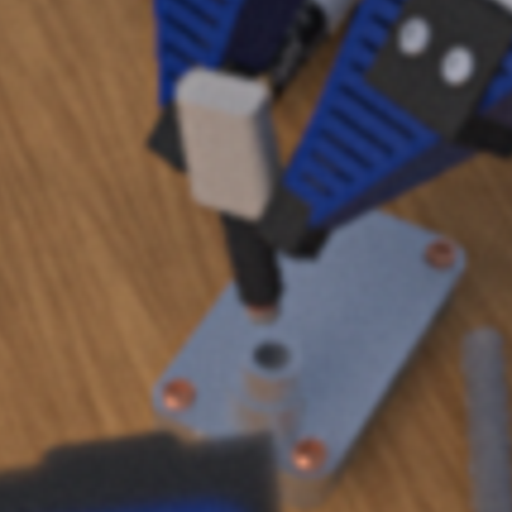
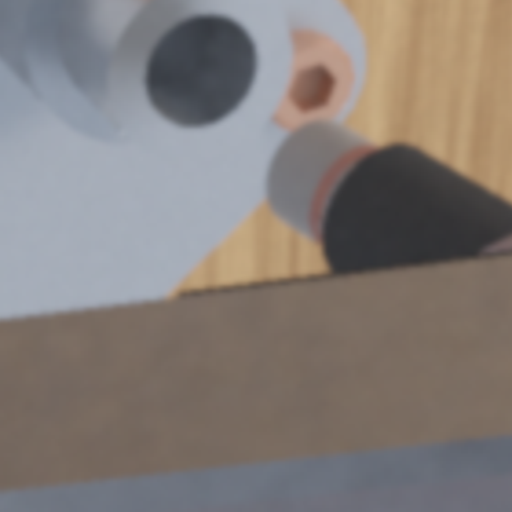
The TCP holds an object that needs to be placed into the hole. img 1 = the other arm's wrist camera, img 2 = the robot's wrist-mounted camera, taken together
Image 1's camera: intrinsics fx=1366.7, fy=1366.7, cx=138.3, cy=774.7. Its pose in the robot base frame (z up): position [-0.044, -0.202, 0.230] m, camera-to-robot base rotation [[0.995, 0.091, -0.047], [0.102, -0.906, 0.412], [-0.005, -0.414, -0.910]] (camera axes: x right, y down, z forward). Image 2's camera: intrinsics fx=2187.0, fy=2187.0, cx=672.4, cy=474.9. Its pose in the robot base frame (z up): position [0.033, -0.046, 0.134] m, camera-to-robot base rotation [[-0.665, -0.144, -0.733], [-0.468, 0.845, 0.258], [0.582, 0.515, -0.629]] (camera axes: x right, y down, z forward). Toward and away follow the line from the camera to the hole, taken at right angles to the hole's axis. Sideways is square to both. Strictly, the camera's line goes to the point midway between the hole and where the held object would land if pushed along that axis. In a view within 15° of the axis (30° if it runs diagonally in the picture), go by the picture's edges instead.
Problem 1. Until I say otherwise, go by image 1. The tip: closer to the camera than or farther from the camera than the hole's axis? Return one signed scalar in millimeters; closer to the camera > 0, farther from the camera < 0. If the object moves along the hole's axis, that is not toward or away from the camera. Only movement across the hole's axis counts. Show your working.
Image 1: tip at (265,312), hole at (271,356)
Image 2: tip at (307,170), hole at (202,71)
Let g be the gap along the axis, d the offset away from image 1's camera, and s the offset to the right in image 1
s ≈ -2.1 mm
In image 1 it looks 7.4 mm out along the axis: 0.67 g + 0.75 d = 7.4
In image 2 it looks 0.2 mm across the axis (down is positive): 0.95 d + 0.31 s = 0.2
Solving: g = 10.0 mm, d = 0.9 mm
Answer: -0.9
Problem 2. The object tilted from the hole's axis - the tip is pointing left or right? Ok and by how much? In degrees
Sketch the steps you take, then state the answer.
Tip at (265,312)
30 mm back along its center line: (240,190)
If it were straight, that would be at (279,180)
The difference has a component of 38.1 px left
At about 6.12 px/mm, that's 38.1 / 6.12 = 6.2 mm
Its rear end leans asin(6.2 / 30) = 12° that way, so its tip points right
Answer: right, 12°
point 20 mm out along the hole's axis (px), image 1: (281,277)
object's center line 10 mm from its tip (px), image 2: (431,246)
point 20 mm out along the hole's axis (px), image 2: (374,225)
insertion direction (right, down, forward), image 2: [-0.58, -0.52, 0.63]
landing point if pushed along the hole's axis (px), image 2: (225,96)
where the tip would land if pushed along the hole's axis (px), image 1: (261,351)
